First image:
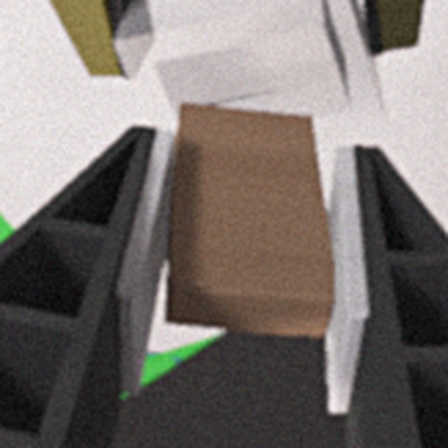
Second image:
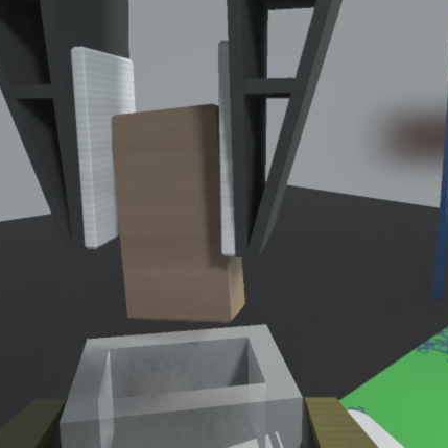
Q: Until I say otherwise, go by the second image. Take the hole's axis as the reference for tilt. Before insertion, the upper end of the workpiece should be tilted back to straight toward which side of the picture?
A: Right
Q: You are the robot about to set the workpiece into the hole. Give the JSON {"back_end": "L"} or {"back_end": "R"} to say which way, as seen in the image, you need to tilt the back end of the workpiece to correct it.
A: {"back_end": "R"}
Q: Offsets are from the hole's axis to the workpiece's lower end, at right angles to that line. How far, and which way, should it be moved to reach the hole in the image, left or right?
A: 1.2 mm left
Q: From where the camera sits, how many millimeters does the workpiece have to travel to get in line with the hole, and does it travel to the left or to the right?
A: 1.2 mm, to the left
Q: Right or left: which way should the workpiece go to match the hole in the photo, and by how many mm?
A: Left, 1.2 mm
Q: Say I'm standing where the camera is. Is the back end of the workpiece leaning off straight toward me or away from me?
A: Away
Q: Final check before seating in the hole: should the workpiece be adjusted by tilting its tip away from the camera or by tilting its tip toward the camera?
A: It should be adjusted by tilting its tip 6° away from the camera.
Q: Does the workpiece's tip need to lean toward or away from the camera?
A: It needs to lean away from the camera.
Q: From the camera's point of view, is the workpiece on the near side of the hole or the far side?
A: The far side.
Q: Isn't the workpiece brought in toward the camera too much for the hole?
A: No
